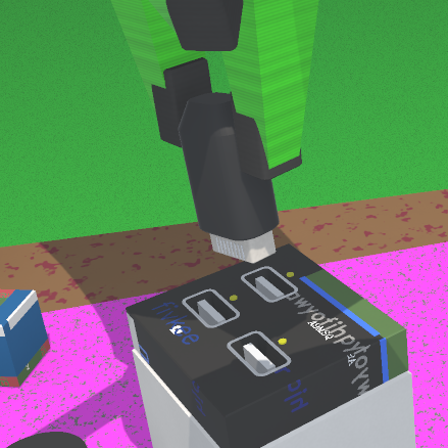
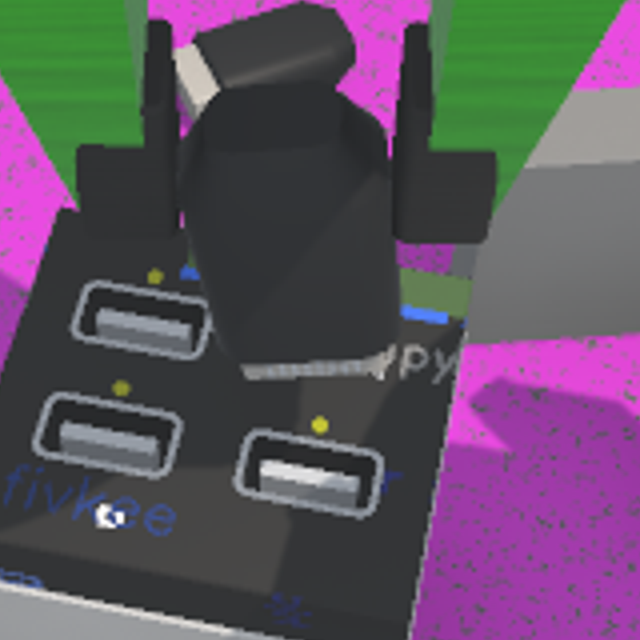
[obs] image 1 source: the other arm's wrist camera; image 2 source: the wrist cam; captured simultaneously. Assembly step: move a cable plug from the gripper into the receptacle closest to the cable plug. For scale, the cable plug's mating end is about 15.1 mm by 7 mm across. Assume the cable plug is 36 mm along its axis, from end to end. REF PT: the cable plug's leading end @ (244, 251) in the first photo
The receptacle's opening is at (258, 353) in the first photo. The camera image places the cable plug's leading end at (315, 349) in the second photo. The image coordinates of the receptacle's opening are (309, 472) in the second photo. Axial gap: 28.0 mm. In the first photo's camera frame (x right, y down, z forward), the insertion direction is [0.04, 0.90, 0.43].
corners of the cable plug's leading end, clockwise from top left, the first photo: (211, 251), (236, 239), (277, 252), (253, 264)
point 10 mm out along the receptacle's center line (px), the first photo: (253, 318)
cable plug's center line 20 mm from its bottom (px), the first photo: (227, 168)
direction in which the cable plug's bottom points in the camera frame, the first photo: [0.12, 0.94, 0.33]
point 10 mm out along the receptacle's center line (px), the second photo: (311, 433)
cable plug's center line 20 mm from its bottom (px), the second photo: (293, 232)
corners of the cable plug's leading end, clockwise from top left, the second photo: (245, 326), (386, 318), (387, 373), (244, 381)
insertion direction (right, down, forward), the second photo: [-0.01, 0.48, 0.88]
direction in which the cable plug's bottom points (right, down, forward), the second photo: [0.12, 0.51, 0.85]
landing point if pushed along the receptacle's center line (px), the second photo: (309, 472)
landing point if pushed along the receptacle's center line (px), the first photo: (258, 352)
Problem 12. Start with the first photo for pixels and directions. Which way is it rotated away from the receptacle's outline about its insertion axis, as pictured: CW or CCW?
CCW
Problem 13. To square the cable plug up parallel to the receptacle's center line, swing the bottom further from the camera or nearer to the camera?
further
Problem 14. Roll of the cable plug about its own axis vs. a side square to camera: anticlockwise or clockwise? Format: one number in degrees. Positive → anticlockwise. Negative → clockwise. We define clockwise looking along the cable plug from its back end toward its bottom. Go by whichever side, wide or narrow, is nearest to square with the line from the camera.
34
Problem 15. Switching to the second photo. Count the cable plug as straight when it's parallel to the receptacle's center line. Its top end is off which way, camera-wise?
Away from the camera.
